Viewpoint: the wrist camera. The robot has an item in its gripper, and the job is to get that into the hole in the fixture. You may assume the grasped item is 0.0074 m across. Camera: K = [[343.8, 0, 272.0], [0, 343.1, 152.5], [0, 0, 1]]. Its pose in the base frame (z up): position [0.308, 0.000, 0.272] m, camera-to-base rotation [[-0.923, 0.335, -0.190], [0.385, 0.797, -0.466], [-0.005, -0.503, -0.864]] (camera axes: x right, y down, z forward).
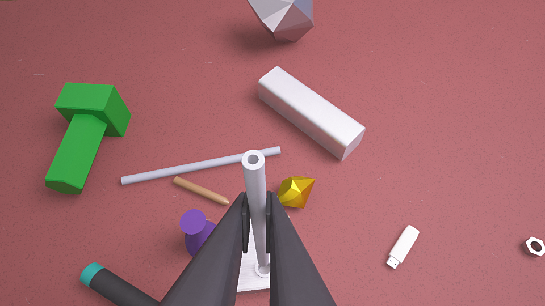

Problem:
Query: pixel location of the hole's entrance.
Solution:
(264, 267)
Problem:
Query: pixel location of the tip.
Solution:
(263, 260)
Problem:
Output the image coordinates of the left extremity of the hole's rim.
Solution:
(258, 267)
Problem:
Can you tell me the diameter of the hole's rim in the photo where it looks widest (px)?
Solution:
13 px
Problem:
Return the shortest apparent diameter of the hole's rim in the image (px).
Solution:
12 px
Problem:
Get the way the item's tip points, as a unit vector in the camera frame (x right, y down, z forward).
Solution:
[0.00, 0.50, 0.86]
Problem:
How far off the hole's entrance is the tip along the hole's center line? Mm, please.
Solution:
Hard to tell from nearly end-on: about 0 to 25 mm. A look from the side would settle it.
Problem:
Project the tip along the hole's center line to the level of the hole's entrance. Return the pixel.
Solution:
(263, 266)
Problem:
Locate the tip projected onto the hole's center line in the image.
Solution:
(263, 261)
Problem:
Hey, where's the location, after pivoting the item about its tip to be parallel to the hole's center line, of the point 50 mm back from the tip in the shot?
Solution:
(260, 239)
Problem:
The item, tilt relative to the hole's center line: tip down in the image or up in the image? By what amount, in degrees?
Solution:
0.0°
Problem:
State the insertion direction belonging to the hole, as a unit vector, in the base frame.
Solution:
[0.00, 0.00, -1.00]
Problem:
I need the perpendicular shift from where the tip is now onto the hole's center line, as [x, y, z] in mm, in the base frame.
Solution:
[-0.2, 0.6, 0.0]
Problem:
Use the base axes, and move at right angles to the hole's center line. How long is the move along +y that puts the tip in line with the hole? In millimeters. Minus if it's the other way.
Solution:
1
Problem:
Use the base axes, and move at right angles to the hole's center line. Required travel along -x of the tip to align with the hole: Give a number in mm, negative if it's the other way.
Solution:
0
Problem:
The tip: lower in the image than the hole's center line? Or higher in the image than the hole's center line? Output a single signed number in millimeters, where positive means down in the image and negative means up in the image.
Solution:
0
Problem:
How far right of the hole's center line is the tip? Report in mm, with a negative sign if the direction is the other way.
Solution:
0
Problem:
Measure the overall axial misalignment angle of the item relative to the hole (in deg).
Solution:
0.3°
